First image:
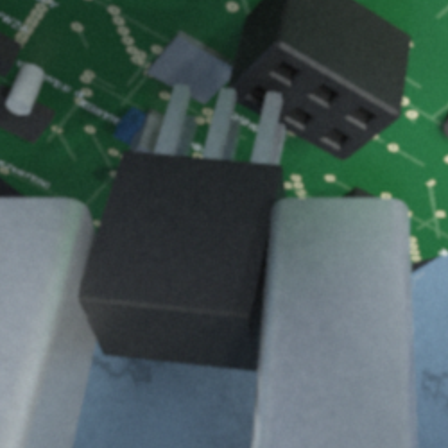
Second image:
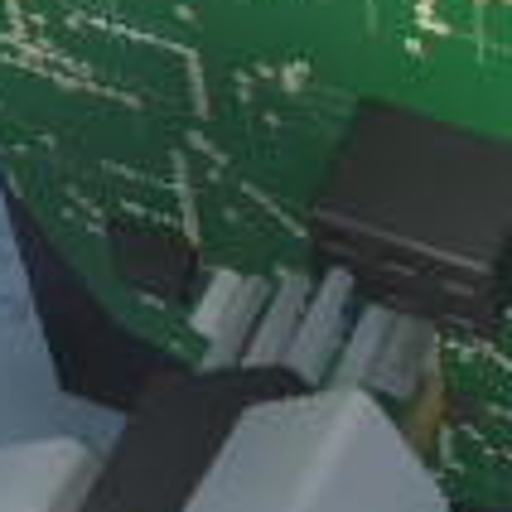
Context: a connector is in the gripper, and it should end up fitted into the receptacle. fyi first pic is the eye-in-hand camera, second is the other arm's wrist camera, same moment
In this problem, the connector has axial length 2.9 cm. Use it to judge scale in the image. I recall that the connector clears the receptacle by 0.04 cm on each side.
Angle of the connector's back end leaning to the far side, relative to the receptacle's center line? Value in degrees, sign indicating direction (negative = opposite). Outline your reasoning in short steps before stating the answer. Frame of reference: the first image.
If it were straight, the connector would be seen about 50° from end-on
It's seen about 50° from end-on
Its back end leans 50 - 50 = 0°
So: 0
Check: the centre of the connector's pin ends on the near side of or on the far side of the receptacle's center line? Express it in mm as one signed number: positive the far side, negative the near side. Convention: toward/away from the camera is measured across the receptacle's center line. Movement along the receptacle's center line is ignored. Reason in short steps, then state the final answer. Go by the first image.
The first image: tip at (231, 109), receptacle at (312, 107)
The second image: tip at (319, 296), receptacle at (398, 278)
Let g be the gap along the axis, d the offset away from the first image's camera, and s the offset to the right in the first image
s ≈ -8.6 mm
In the first image it looks 2.0 mm out along the axis: 0.76 g + 0.65 d + 0.03 s = 2.0
In the second image it looks -5.3 mm across the axis (right is positive): 0.63 d + 0.78 s = -5.3
Solving: g = 1.1 mm, d = 2.2 mm
So: 2.2
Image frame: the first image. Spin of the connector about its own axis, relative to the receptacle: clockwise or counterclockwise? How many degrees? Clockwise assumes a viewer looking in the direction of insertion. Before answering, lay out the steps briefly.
Across its tip, its midline runs from (179, 104) to (283, 113)
Matched to the receptacle, that would run from (185, 83) to (275, 133)
So it's rolled about 37° counterclockwise
So: 37 degrees counterclockwise
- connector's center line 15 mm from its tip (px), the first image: (202, 218)
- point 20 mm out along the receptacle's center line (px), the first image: (281, 257)
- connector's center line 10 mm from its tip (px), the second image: (269, 393)
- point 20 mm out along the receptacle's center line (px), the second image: (297, 481)
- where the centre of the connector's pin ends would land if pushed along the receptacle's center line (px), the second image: (324, 286)
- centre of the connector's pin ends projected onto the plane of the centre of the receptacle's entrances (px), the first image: (233, 101)
